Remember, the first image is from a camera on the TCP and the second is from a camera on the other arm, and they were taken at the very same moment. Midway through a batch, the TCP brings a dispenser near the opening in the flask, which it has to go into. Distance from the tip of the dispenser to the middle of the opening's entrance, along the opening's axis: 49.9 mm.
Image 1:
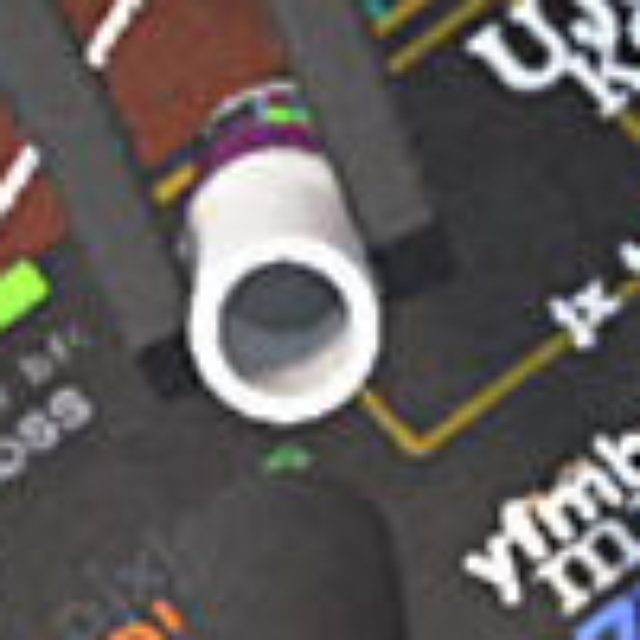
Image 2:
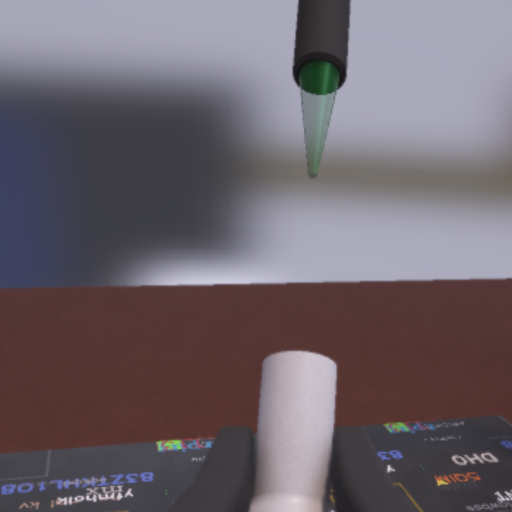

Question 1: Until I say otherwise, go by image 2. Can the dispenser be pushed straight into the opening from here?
Yes. It's lined up and straight, so slide it straight in.
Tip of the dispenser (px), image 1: (288, 459)
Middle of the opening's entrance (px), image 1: (284, 328)
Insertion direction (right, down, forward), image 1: [-0.02, -0.35, 0.94]
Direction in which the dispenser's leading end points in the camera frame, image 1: [-0.02, -0.35, 0.94]
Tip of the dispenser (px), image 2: (312, 175)
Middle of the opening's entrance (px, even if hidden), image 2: (299, 366)
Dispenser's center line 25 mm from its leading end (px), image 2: (318, 92)
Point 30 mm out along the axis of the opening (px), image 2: (307, 247)
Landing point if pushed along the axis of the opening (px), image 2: (299, 366)
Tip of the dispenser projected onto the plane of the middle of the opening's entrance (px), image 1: (284, 328)
